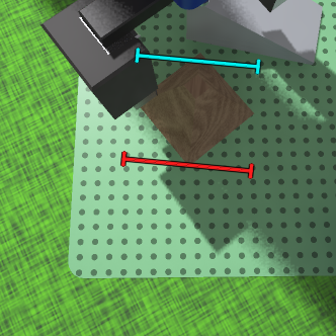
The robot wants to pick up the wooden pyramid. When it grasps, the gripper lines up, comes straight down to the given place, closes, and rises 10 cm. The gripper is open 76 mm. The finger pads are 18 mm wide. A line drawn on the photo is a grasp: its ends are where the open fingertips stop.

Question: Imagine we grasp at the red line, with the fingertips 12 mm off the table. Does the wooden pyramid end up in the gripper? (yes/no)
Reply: no
